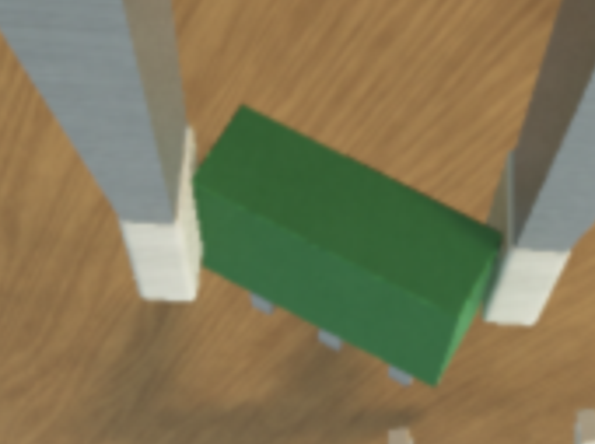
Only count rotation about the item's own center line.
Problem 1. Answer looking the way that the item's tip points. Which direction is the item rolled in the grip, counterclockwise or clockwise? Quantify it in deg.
25 degrees clockwise
